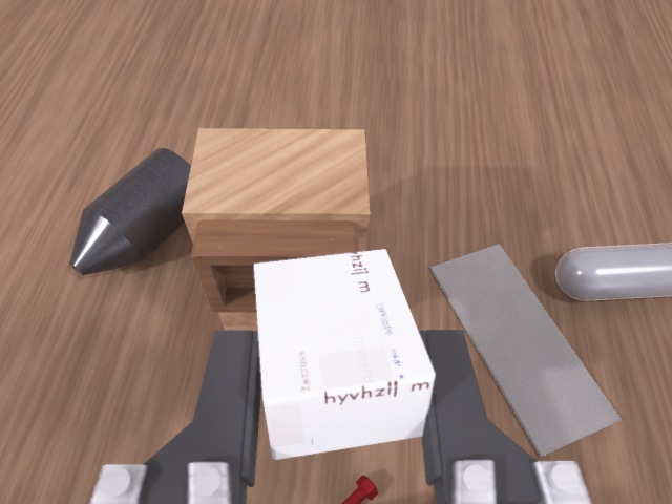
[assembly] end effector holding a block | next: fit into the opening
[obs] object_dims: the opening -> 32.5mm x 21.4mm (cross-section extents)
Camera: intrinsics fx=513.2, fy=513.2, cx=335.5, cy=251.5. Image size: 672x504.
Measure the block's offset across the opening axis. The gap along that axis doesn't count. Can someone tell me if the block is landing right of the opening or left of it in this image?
It's landing right of it.
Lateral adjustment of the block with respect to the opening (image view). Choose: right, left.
Left
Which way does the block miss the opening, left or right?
right
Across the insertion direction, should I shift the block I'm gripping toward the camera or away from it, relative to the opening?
I should shift it away from the camera.
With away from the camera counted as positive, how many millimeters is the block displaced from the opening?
-13.2 mm
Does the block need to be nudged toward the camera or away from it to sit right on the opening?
Away from it
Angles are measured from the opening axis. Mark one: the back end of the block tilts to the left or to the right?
right
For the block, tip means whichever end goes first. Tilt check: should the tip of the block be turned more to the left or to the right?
right
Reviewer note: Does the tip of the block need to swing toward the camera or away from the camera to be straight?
The tip needs to swing 18° toward the camera.
